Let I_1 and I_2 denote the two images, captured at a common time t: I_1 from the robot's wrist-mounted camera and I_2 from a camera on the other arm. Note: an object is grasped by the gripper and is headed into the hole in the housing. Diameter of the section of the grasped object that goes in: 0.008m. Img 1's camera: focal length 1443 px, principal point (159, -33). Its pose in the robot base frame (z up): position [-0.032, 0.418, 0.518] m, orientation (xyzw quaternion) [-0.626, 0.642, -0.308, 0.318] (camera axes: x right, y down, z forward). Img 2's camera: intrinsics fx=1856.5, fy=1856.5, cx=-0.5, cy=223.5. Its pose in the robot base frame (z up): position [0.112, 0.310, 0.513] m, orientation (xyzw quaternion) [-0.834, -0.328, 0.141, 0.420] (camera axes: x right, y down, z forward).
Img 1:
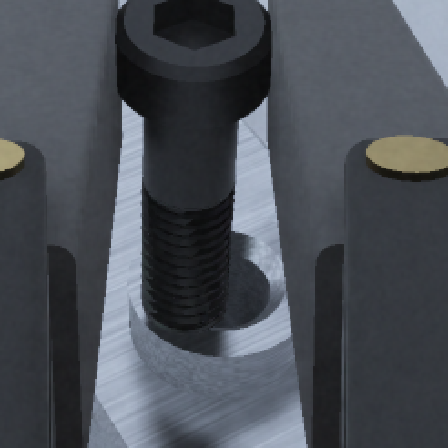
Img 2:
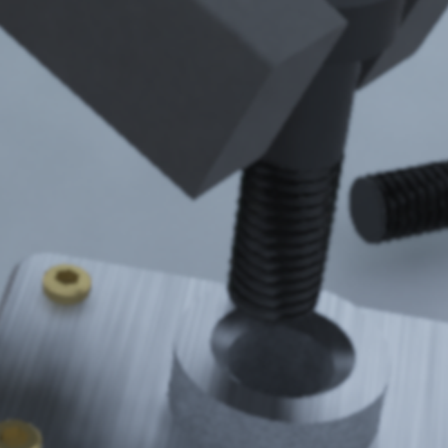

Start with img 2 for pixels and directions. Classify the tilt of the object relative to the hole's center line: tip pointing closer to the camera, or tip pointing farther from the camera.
Farther
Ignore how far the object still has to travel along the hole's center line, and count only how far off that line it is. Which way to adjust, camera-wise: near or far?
Near.
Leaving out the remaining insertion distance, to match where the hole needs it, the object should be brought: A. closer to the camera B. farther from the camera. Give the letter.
A
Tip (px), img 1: (184, 302)
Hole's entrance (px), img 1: (222, 279)
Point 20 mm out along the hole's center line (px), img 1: (223, 122)
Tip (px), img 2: (272, 294)
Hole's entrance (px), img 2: (282, 348)
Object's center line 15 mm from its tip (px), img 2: (294, 150)
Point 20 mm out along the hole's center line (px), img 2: (317, 147)
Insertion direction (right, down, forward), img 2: [-0.04, 0.79, 0.61]
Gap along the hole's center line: 1.4 mm
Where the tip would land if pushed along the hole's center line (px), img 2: (270, 306)
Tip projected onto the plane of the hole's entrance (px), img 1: (184, 312)
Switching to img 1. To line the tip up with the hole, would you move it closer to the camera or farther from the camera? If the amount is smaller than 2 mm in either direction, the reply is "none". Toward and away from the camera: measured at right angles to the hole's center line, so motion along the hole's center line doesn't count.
Farther
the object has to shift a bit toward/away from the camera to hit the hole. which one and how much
away, 3.9 mm
